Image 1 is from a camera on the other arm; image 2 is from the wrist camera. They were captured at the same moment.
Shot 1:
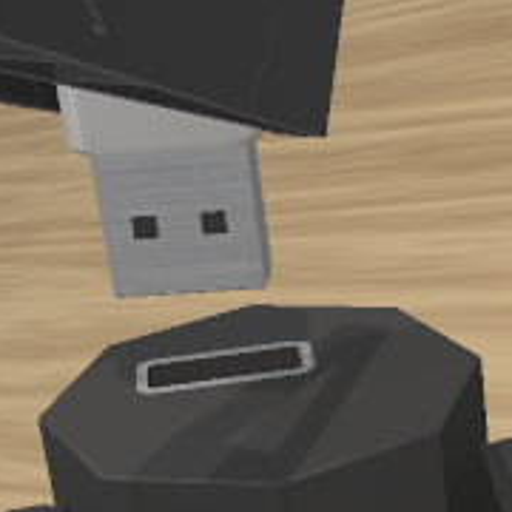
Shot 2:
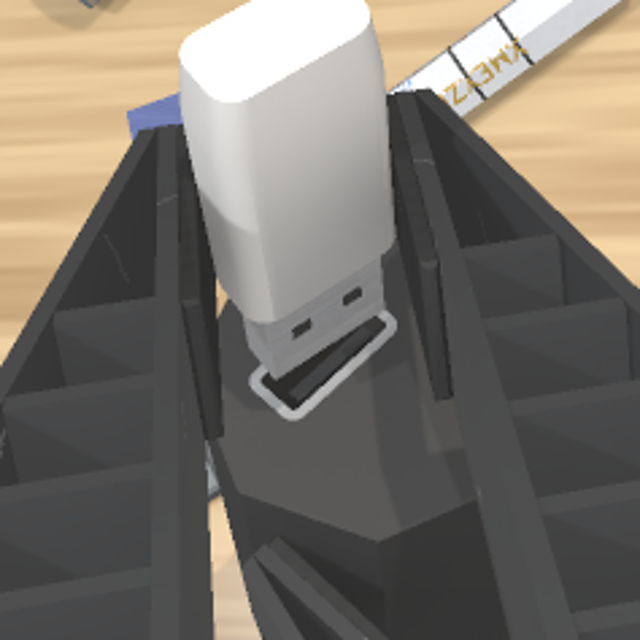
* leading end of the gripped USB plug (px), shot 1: (194, 283)
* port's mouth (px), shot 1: (224, 367)
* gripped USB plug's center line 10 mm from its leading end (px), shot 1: (175, 161)
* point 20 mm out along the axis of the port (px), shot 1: (188, 128)
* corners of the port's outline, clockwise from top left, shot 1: (148, 365), (298, 345), (302, 368), (148, 389)
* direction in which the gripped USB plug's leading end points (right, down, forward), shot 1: [0.08, 0.89, 0.45]
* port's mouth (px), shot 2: (324, 353)
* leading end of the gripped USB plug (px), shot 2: (317, 327)
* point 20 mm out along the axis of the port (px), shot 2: (308, 237)
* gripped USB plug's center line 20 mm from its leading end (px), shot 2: (299, 203)
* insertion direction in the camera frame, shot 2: [-0.02, 0.63, 0.77]
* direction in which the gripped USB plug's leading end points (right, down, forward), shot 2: [-0.02, 0.63, 0.77]
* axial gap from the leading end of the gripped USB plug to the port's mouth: 7.9 mm
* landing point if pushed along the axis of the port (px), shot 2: (323, 370)
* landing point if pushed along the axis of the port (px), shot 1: (208, 375)

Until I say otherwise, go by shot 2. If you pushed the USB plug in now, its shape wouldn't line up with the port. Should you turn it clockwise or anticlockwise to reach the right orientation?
Turn it anticlockwise.

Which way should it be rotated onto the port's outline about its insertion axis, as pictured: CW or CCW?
CCW

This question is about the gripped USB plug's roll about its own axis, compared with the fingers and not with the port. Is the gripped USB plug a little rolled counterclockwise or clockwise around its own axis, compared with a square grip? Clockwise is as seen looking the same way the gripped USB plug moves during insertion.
counterclockwise

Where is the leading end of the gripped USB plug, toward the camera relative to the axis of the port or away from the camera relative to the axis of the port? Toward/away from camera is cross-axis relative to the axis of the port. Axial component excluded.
toward
